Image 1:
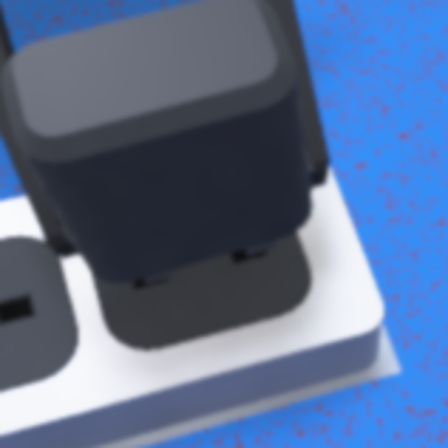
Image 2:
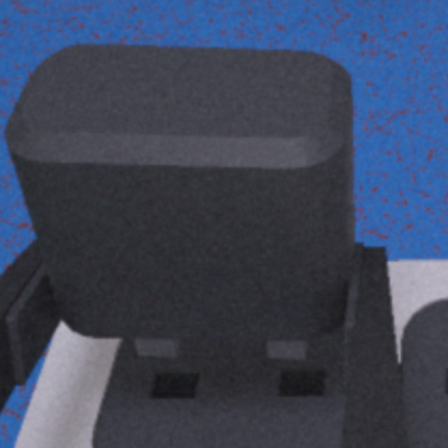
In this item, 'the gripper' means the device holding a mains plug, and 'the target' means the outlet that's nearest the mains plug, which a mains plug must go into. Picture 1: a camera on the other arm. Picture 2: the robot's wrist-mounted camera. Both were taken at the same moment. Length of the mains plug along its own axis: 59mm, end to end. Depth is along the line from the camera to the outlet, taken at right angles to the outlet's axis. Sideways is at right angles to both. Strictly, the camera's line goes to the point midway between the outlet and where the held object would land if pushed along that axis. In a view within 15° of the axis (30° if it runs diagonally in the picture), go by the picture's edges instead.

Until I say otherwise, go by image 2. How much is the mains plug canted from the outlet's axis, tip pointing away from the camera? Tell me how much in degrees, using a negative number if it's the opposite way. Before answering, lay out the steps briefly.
If it were straight, the mains plug would be seen about 38° from end-on
It's seen about 37° from end-on
Its rear end leans 38 - 37 = 1° closer to the camera, so its tip points farther from the camera
So: +1
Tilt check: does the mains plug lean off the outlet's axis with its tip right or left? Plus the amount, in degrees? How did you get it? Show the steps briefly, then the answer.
Tip at [224, 349]
50 mm back along its center line: [190, 137]
If it were straight, that would be at [171, 137]
The difference has a component of 18.2 px right
At about 7.31 px/mm, that's 18.2 / 7.31 = 2.5 mm
Its rear end leans asin(2.5 / 50) = 3° that way, so its tip points left
So: Left, 3°
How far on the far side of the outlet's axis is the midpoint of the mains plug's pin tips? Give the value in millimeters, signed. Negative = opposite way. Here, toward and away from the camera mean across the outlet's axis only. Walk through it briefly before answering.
Image 2: tip at [224, 349], outlet at [238, 382]
Image 1: tip at [209, 259], outlet at [198, 261]
Let g be the gap along the axis, d the offset away from image 2's camera, and s the offset to the right in image 2
s ≈ -0.9 mm
In image 2 it looks 6.1 mm out along the axis: 0.59 g + 0.81 d = 6.1
In image 1 it looks 0.0 mm out along the axis: 0.54 g - 0.78 d - 0.33 s = 0.0
Solving: g = 5.0 mm, d = 3.9 mm
So: +3.9
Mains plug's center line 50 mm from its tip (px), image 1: [158, 101]
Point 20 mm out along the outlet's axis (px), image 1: [185, 208]
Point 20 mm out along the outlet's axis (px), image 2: [221, 310]
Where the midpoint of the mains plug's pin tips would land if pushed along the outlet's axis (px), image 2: [228, 366]
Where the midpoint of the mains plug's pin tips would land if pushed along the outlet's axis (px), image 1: [212, 271]
